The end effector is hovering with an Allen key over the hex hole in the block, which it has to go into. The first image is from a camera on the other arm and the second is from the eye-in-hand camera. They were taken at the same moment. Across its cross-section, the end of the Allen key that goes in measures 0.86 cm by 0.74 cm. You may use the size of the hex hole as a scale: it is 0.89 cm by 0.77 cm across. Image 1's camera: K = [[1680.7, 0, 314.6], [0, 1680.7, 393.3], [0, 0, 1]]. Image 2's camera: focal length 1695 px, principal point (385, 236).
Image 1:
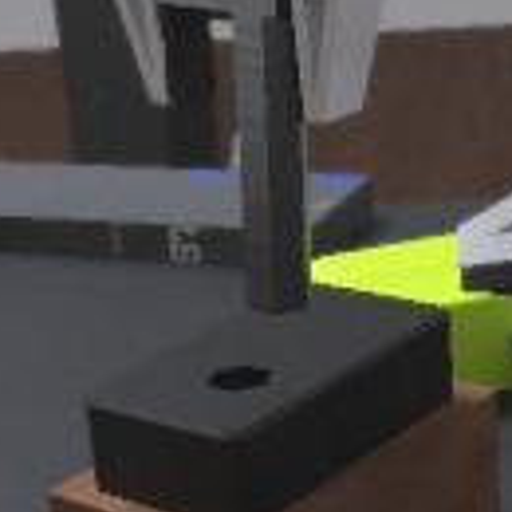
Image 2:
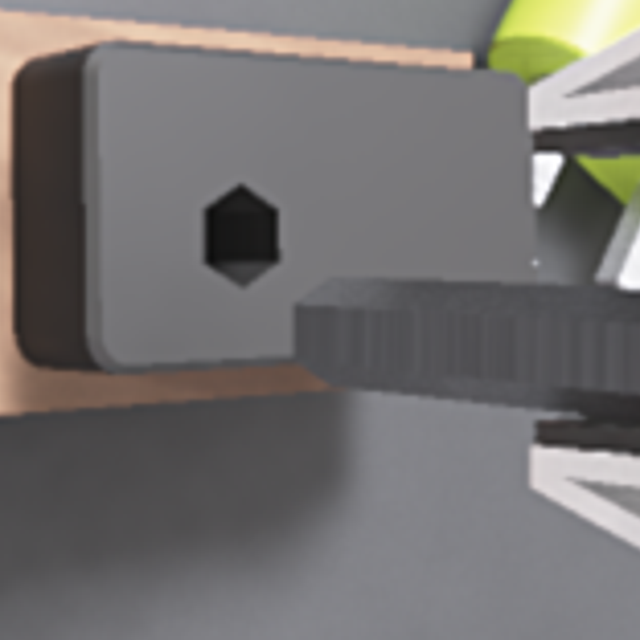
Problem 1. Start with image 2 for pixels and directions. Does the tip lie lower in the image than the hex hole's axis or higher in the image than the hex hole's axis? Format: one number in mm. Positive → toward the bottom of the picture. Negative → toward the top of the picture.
+7.7

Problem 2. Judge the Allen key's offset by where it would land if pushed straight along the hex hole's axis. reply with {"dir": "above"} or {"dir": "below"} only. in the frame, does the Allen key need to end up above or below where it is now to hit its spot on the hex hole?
{"dir": "above"}

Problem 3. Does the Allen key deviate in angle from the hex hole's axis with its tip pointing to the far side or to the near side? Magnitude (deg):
near side, 1°

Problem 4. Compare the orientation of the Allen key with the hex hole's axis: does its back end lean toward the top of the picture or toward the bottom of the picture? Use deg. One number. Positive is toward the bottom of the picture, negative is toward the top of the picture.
+2

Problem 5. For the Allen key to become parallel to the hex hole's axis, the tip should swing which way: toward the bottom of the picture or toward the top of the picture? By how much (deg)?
down, 2°
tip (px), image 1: (279, 304)
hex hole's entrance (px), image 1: (239, 378)
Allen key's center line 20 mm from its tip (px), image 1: (273, 144)
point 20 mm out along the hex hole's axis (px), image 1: (225, 228)
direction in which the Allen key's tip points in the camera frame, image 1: [0.03, 0.92, 0.39]
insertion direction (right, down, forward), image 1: [0.07, 0.92, 0.39]
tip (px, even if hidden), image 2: (327, 331)
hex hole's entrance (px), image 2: (241, 236)
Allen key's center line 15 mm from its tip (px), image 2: (460, 341)
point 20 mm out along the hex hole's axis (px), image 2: (396, 229)
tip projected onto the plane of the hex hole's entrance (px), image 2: (243, 328)
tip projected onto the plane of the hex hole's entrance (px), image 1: (286, 389)

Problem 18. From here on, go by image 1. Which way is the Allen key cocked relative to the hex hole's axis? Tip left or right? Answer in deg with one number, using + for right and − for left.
-2

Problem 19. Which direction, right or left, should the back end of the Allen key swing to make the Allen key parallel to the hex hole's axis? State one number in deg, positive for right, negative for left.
-2

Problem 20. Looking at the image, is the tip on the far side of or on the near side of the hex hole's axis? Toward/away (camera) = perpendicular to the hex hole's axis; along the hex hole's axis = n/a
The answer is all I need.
near side
